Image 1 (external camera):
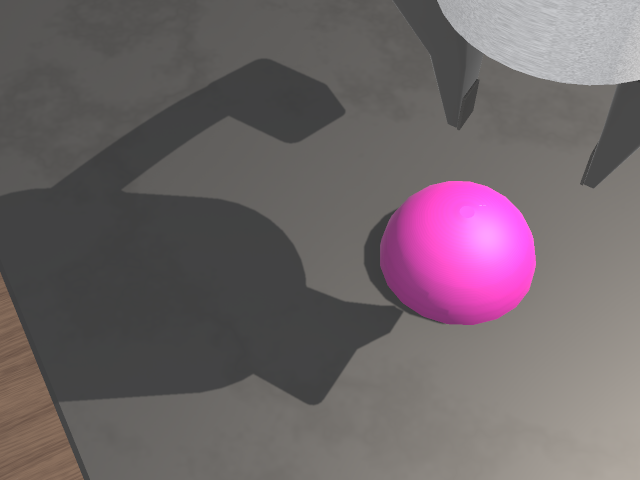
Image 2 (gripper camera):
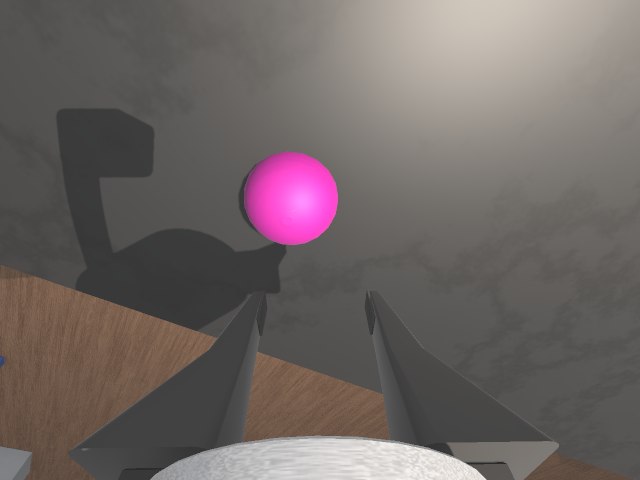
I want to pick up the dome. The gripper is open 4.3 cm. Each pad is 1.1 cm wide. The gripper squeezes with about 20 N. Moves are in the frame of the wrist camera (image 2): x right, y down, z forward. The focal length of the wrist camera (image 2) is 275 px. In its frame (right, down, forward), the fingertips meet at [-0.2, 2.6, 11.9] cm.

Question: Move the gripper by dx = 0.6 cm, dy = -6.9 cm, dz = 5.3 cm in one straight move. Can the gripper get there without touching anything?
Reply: No

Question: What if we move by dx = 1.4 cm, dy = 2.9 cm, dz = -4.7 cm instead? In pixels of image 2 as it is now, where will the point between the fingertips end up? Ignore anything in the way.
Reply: [367, 448]

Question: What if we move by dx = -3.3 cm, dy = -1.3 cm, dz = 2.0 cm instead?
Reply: [251, 265]

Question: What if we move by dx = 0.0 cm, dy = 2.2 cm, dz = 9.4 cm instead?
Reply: [317, 301]
